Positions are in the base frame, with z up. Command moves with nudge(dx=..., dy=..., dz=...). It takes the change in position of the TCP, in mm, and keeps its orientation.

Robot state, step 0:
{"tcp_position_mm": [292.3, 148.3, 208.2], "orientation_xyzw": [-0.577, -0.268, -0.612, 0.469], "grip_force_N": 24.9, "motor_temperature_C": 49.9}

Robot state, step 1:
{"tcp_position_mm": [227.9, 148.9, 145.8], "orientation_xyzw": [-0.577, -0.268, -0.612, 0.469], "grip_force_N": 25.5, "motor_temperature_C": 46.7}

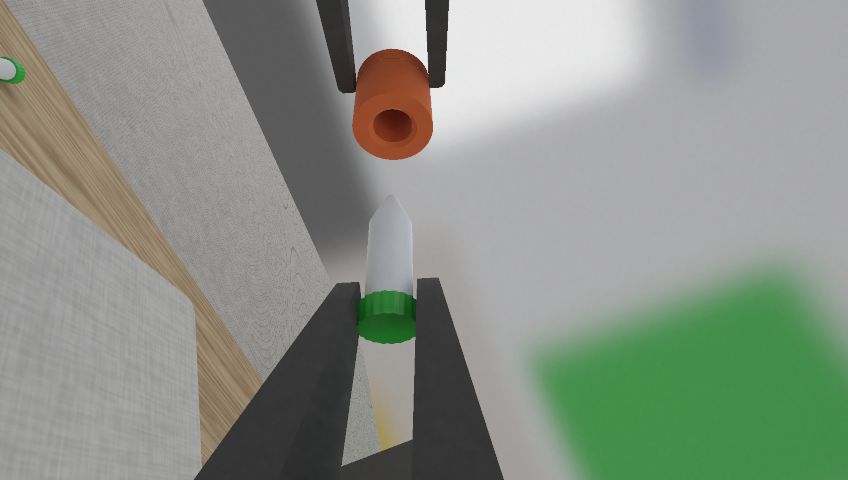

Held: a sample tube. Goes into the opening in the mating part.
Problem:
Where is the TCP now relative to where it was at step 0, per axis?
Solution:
[-64.4, 0.6, -62.4]
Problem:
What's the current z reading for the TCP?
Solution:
145.8
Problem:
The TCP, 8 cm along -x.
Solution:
nudge(dx=-80.0, dy=0.0, dz=0.0)
